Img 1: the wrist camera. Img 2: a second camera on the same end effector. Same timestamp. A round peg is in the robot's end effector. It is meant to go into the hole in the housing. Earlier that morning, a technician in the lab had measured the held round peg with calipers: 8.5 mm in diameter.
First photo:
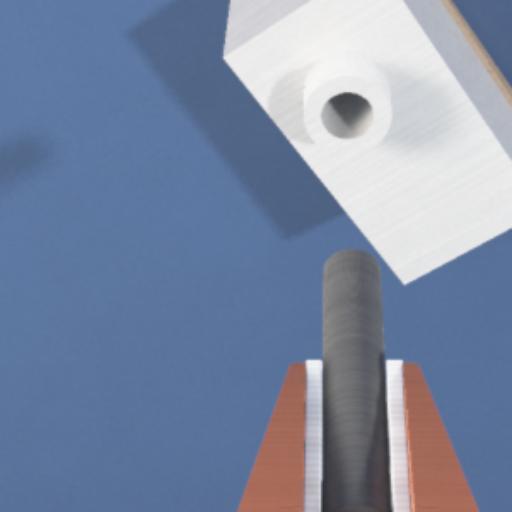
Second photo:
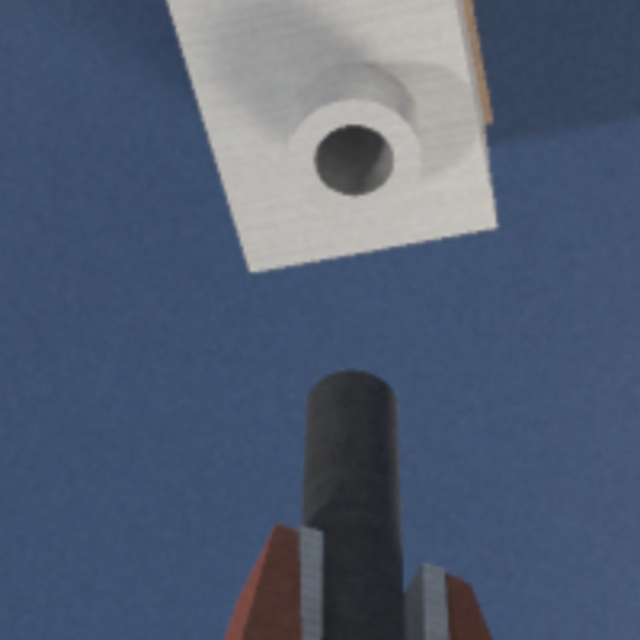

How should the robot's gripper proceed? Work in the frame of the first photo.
It's lined up and straight, so slide it straight in.
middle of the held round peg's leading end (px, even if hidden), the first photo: (351, 268)
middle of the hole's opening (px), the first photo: (347, 116)
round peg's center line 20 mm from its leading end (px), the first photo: (353, 355)
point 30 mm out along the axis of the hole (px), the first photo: (349, 213)
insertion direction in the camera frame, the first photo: [0.00, -0.67, 0.74]
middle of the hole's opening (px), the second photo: (354, 161)
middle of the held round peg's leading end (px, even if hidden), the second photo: (351, 399)
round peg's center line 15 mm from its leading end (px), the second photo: (351, 506)
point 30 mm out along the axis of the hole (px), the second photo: (354, 311)
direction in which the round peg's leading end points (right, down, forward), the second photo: [0.00, -0.65, 0.76]
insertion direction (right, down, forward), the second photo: [0.00, -0.65, 0.76]
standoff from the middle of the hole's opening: 4.45 cm
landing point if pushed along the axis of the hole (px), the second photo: (352, 160)
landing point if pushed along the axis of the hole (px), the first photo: (348, 115)

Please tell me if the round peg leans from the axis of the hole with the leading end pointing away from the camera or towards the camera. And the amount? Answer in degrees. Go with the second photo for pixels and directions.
0 degrees
